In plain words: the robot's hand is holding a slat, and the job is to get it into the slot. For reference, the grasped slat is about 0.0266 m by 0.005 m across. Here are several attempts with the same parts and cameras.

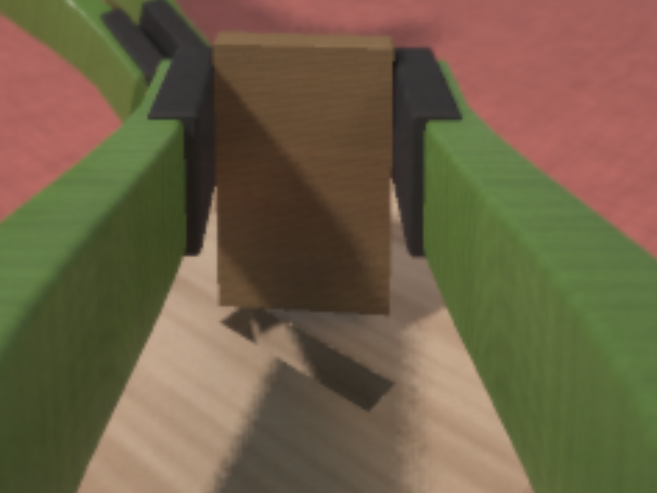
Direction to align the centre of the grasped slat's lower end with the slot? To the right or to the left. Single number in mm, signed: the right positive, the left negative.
0
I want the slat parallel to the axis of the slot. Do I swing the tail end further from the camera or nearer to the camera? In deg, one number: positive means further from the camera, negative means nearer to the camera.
+1
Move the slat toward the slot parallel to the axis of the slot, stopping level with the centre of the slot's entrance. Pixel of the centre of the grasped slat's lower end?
[304, 320]

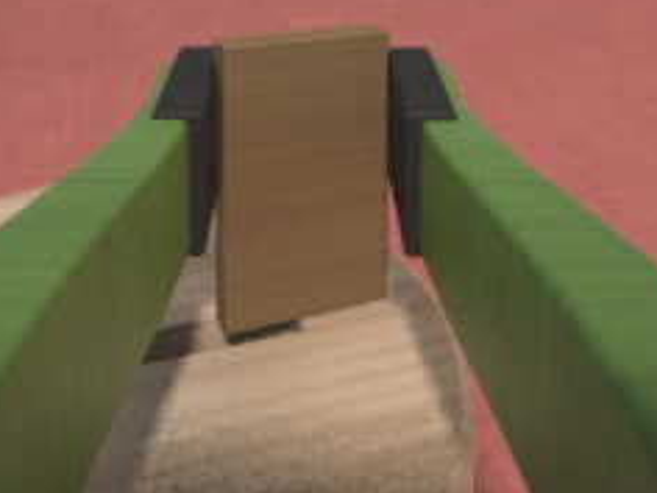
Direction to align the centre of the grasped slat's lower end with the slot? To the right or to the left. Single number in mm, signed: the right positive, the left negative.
-15
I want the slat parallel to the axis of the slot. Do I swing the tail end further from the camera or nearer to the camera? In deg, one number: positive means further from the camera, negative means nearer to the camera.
-4
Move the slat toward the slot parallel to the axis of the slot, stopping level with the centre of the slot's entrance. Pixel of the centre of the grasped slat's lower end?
[303, 312]

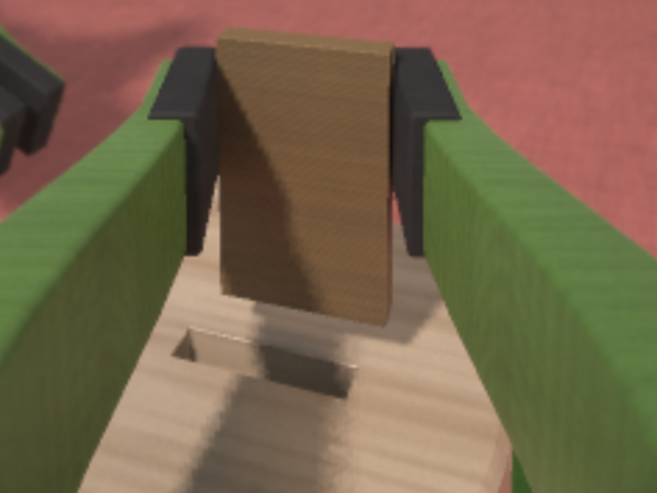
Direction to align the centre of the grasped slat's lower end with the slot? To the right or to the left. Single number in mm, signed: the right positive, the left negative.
-7
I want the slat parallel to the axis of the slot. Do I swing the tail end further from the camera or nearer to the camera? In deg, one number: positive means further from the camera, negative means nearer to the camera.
0
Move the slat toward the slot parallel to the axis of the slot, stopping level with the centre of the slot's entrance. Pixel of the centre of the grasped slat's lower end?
[305, 346]

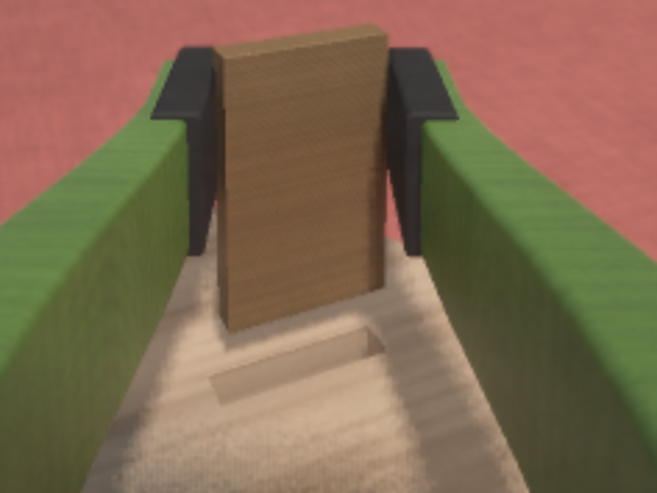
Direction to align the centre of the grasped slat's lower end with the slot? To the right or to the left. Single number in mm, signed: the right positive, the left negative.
-1
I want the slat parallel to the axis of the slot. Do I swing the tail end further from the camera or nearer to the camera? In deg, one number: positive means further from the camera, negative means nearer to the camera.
0
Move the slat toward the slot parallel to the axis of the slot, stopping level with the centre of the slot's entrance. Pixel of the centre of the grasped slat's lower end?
[304, 363]
